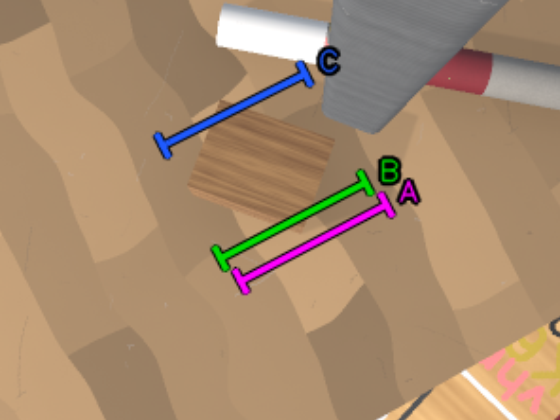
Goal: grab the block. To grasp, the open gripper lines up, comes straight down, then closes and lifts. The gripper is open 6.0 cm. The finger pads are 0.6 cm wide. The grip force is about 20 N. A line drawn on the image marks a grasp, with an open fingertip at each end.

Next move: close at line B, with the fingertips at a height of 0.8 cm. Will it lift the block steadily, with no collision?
No
